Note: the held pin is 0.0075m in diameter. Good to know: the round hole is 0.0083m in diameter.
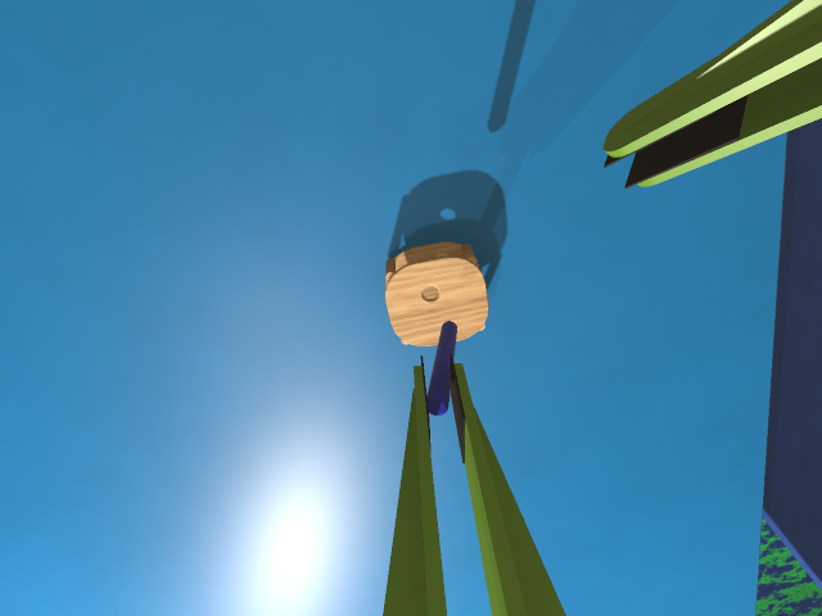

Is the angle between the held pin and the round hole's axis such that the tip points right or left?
right
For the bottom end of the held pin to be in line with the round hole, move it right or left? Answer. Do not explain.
left
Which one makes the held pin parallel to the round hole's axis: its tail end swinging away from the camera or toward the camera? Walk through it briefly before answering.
Tip at (449, 327)
50 mm back along its center line: (442, 372)
If it were straight, that would be at (464, 396)
The difference has a component of 24.4 px toward the camera
At about 2.1 px/mm, that's 24.4 / 2.1 = 11.6 mm
Its tail end leans asin(11.6 / 50) = 13° that way, so its tip points away from the camera
Answer: away
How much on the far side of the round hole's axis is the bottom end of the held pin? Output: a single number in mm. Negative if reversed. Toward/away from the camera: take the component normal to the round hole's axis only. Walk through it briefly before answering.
Tip at (449, 327), round hole at (430, 293)
Gap along the axis ≈ 25.0 mm
Pushed straight in, it lands at (444, 302)
Its miss has a component of 11.3 px away from the camera
Scale that way ≈ 1.69 px/mm
Offset = 11.3 / 1.69 = 6.7 mm
Answer: 6.7
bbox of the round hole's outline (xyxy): [422, 286, 438, 300]
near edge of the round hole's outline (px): (429, 286)
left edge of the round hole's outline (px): (423, 295)
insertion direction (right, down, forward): [-0.04, -0.48, 0.87]
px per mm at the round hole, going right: 1.9
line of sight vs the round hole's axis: 28°
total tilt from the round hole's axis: 15°
